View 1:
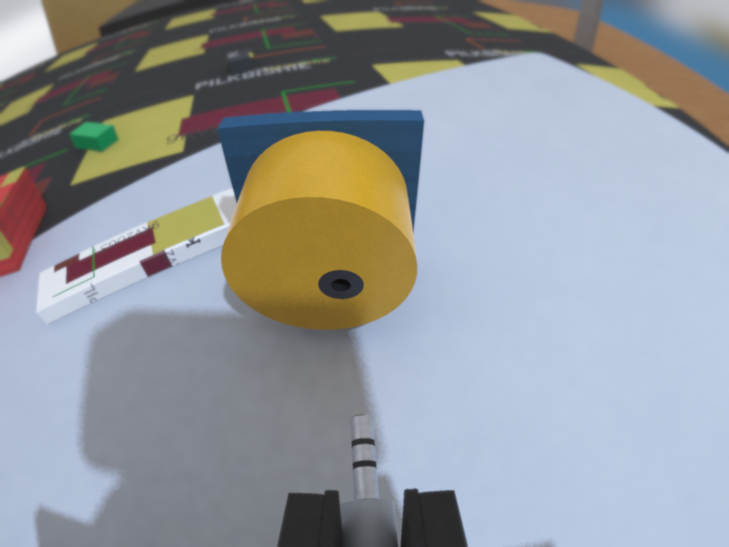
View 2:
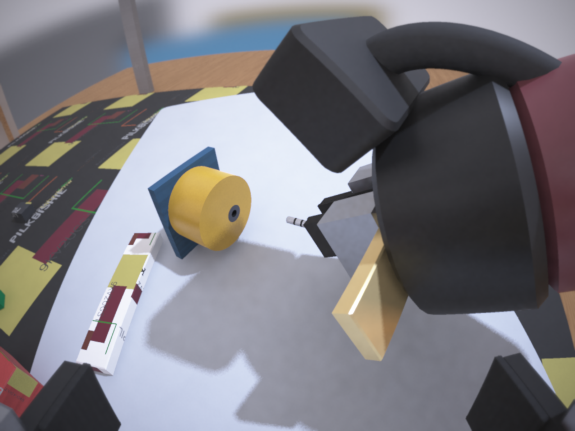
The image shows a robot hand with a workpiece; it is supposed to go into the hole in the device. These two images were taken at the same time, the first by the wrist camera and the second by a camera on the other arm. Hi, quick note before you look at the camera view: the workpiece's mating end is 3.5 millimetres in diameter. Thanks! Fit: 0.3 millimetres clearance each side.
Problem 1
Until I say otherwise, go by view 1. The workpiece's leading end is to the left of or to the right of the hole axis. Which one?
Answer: Right
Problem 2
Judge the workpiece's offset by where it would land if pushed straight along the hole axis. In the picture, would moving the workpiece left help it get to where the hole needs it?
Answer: Yes
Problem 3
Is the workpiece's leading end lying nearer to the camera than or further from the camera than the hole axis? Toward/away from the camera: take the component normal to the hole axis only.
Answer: Nearer
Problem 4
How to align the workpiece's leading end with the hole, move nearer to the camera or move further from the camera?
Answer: Further
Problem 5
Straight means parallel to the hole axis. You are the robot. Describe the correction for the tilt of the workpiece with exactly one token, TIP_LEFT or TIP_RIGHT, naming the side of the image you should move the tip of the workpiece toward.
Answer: TIP_RIGHT
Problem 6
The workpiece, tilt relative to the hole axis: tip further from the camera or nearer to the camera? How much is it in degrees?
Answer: 2° further
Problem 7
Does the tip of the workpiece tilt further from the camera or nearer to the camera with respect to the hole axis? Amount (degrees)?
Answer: 2° further
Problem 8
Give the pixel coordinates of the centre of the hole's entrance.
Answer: (340, 285)
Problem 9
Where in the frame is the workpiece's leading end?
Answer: (361, 416)
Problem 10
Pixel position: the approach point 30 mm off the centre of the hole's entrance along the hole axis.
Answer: (336, 423)
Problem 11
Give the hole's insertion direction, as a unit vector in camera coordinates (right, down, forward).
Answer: [-0.01, -0.75, 0.66]
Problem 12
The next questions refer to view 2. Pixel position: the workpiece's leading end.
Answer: (287, 219)
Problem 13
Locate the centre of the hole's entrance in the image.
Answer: (234, 213)
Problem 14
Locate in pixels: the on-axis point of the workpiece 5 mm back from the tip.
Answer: (296, 221)
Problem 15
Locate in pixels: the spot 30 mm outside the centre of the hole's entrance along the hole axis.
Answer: (282, 231)
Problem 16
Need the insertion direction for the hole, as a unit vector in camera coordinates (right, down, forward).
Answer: [-0.85, -0.29, 0.44]
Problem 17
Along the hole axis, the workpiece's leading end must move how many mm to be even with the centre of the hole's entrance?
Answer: 30.5 mm
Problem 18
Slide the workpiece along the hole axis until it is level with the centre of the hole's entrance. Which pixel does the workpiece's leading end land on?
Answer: (237, 202)
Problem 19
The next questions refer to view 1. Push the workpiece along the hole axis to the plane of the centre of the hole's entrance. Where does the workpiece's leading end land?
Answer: (360, 270)
